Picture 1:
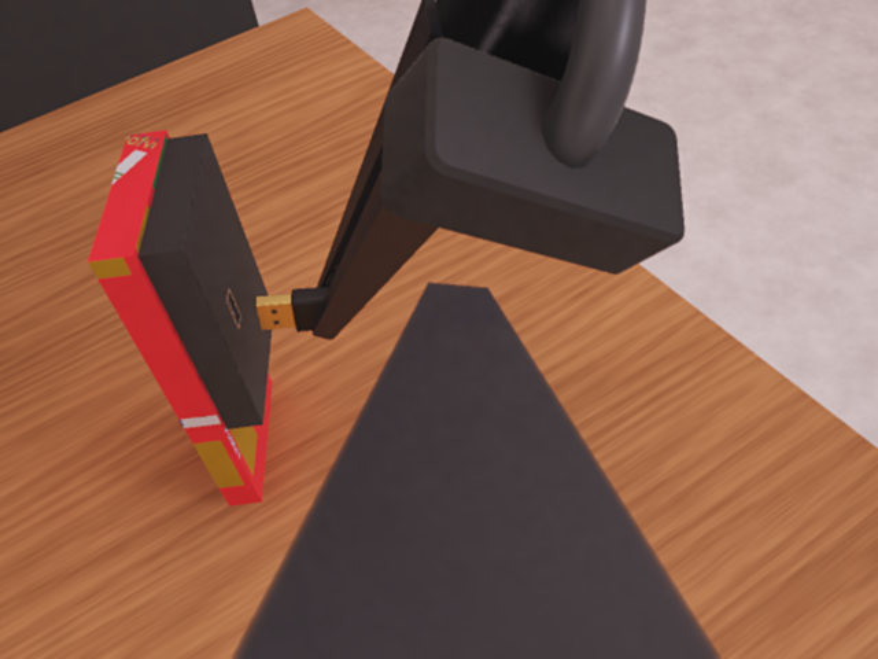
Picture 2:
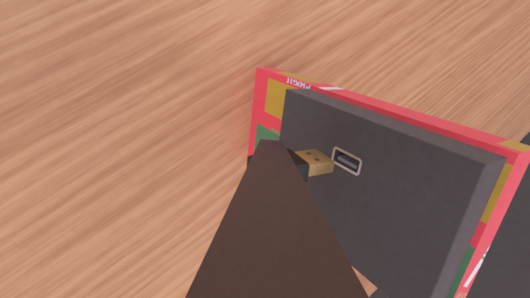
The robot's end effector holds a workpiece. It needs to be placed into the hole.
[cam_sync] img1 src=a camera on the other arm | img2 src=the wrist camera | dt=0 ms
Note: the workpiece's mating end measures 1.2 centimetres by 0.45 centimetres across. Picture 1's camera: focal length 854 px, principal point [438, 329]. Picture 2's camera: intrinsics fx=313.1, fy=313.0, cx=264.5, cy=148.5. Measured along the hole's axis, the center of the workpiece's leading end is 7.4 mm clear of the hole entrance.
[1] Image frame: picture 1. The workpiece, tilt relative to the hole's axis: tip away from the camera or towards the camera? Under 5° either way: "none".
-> towards

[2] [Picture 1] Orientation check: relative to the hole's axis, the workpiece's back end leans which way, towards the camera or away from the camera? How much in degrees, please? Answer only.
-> away, 6°

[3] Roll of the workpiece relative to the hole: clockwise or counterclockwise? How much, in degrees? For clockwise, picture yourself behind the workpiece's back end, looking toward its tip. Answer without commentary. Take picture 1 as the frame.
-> clockwise, 1°

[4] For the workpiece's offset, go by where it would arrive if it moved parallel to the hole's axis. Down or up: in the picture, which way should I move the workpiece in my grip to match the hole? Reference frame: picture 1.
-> up

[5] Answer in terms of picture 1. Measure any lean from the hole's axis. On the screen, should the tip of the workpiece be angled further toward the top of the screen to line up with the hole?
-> No

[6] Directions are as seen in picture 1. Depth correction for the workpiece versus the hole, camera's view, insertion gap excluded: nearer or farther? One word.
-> nearer
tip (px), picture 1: [258, 313]
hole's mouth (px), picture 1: [233, 308]
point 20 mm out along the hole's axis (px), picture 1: [291, 301]
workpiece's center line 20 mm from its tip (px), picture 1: [317, 309]
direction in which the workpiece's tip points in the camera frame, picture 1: [-0.99, 0.08, -0.06]
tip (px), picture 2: [324, 159]
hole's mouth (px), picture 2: [346, 160]
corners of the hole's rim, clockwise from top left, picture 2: [335, 148], [360, 161], [357, 173], [333, 160]
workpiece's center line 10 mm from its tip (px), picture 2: [302, 163]
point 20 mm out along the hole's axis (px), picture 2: [306, 168]
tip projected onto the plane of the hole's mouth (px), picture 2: [337, 157]
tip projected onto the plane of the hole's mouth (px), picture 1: [237, 316]
